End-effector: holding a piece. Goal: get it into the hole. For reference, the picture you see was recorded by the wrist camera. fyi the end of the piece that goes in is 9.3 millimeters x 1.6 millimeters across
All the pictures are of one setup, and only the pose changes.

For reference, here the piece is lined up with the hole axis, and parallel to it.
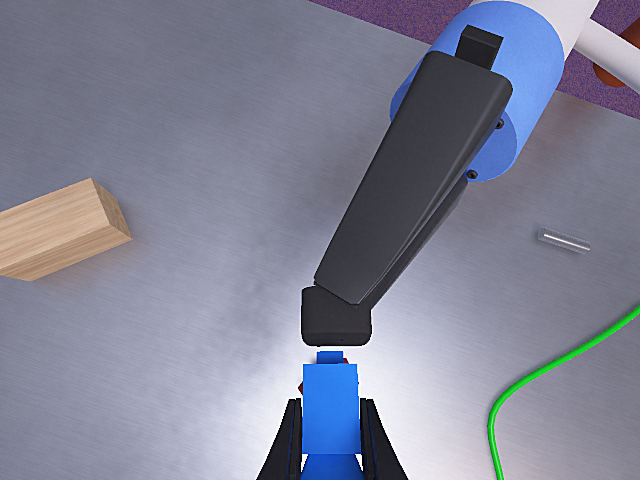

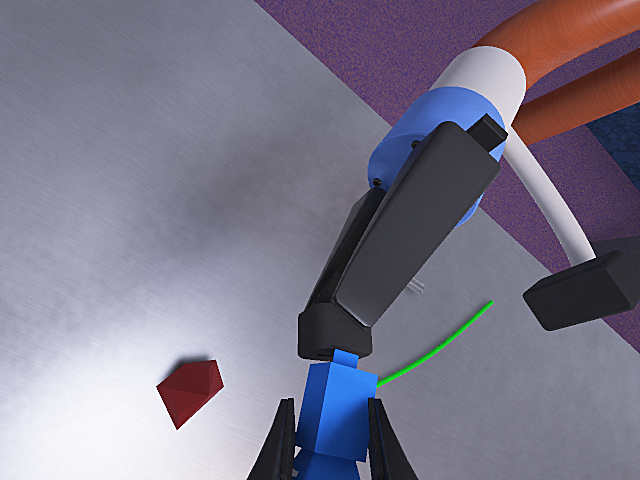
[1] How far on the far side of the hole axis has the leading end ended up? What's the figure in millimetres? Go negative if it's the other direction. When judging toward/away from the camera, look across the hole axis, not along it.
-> -11.1

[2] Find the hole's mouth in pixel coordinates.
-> (328, 355)

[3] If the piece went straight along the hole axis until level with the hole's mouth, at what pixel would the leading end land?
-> (345, 348)

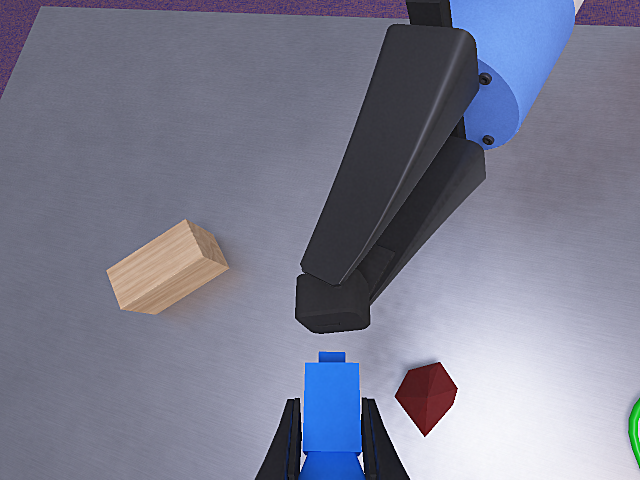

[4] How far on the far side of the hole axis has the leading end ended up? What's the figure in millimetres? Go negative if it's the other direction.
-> 1.0

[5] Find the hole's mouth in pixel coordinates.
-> (327, 325)

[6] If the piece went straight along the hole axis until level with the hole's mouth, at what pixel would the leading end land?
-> (331, 326)

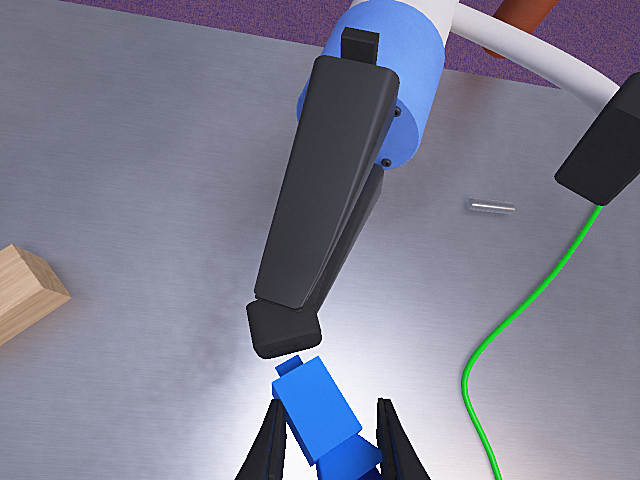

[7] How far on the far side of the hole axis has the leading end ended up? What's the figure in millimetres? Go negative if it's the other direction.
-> -2.5

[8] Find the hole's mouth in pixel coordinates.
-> (283, 349)

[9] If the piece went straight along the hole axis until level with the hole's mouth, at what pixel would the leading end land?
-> (283, 347)

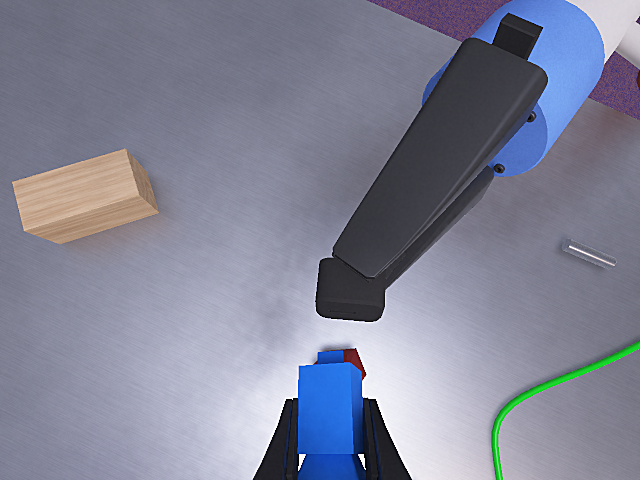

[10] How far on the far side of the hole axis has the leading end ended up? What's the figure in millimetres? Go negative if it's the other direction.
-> 0.8

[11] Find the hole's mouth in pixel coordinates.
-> (342, 312)

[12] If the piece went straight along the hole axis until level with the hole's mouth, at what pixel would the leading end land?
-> (334, 312)
